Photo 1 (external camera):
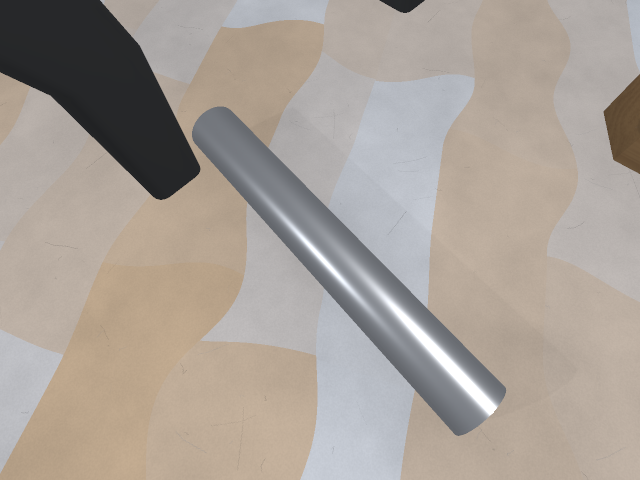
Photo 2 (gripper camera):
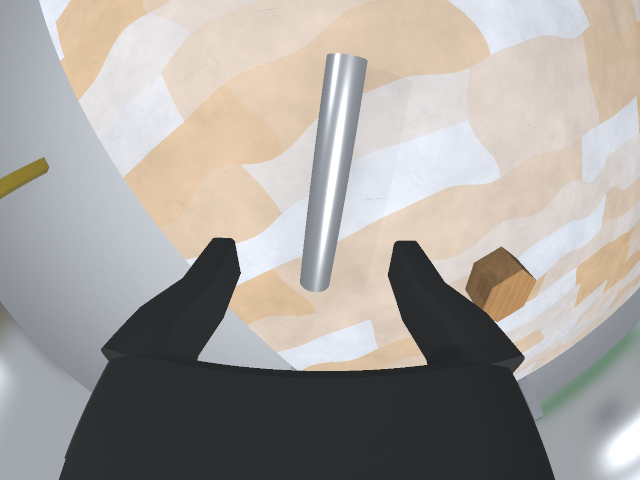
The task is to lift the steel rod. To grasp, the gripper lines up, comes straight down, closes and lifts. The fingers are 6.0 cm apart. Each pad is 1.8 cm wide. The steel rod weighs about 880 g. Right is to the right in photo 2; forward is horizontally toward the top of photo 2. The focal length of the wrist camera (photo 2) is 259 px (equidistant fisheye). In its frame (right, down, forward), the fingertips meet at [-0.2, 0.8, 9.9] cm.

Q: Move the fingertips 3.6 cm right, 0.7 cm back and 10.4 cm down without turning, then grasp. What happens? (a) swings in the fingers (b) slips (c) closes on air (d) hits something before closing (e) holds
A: d

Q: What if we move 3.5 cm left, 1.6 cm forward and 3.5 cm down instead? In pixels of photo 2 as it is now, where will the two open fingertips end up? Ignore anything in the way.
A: [190, 192] and [305, 190]

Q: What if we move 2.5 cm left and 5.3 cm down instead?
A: [222, 206] and [325, 206]

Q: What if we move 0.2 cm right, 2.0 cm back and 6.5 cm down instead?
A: [272, 226] and [365, 228]

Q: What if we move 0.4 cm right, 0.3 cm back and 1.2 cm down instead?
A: [255, 247] and [392, 249]
